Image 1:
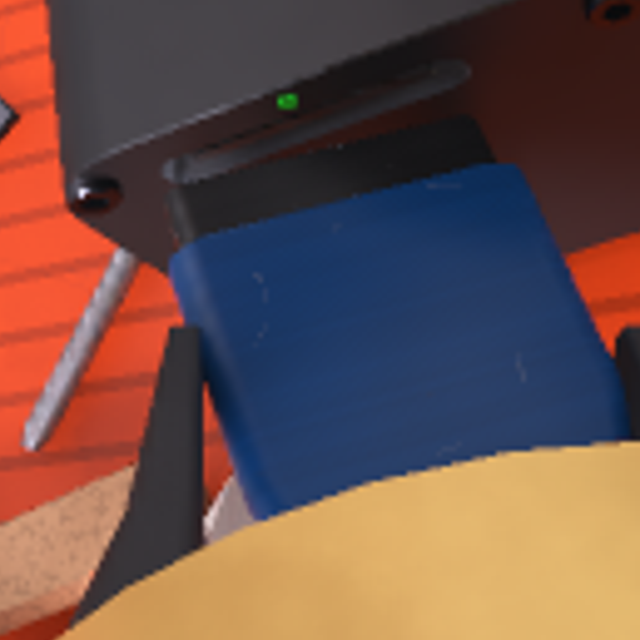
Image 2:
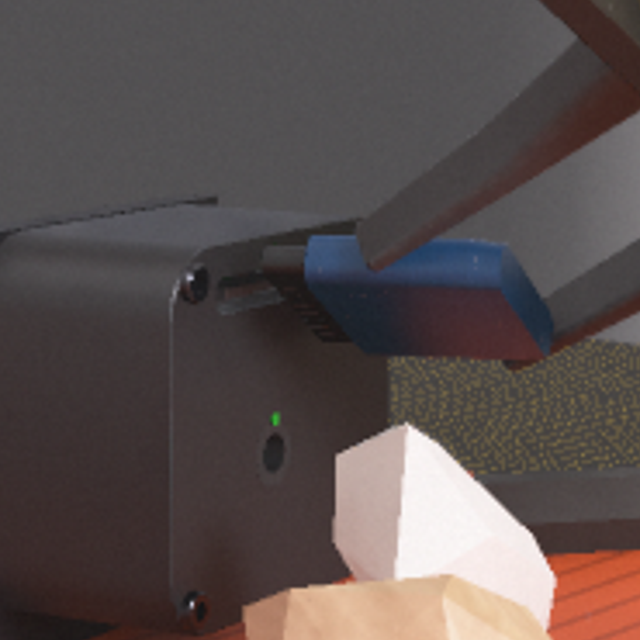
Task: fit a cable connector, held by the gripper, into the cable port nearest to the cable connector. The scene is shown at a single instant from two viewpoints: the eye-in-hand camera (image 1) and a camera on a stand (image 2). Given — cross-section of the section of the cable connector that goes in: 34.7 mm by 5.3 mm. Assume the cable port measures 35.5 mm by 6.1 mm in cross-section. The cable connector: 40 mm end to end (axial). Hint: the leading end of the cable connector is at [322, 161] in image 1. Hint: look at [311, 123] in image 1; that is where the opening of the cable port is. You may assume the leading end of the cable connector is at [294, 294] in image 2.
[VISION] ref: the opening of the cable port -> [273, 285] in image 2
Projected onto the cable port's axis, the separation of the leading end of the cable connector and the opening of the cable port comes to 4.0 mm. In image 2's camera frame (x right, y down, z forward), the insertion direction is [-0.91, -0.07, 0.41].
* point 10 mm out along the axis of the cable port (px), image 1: [327, 207]
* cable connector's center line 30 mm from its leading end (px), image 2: [468, 300]
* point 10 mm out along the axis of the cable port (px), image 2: [326, 289]
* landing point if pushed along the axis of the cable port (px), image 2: [273, 293]
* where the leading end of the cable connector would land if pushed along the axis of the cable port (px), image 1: [316, 128]
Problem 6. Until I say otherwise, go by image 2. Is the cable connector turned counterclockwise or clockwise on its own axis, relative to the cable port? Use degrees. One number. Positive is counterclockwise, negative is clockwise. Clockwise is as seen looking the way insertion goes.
-29
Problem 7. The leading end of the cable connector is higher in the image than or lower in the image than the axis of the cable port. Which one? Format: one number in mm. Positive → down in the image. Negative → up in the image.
1.3
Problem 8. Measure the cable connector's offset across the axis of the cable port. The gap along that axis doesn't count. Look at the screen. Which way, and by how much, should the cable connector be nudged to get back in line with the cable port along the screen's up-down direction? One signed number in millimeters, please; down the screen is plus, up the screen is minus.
-1.3 mm
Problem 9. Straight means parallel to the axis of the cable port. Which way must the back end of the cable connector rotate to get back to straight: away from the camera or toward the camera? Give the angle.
Toward the camera, 11°
